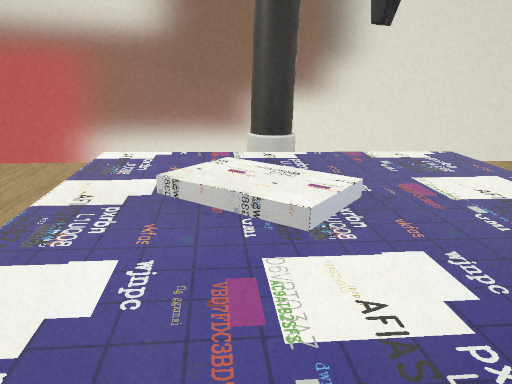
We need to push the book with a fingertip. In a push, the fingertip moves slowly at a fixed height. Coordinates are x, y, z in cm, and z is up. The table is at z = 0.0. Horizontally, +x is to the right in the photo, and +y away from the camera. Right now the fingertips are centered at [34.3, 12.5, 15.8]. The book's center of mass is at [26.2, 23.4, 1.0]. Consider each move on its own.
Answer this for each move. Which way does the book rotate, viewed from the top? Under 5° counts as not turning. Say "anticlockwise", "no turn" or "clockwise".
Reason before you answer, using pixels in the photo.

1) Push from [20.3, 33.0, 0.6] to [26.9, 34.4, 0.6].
Center of mass: [259, 185]
Path: [212, 167] to [263, 166]
Looking along the push, its line passes 10.6 cm left of the center of mass.
Pushing on the left turns it clockwise.
Answer: clockwise

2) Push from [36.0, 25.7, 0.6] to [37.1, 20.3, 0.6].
Center of mass: [259, 185]
Path: [346, 185] to [369, 200]
Looking along the push, its line passes 10.0 cm left of the center of mass.
Pushing on the left turns it clockwise.
Answer: clockwise

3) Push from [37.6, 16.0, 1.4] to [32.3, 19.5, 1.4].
Center of mass: [259, 185]
Path: [388, 206] to [322, 193]
The line of the push goes through the center of mass.
That leaves almost no lever to turn it.
Answer: no turn
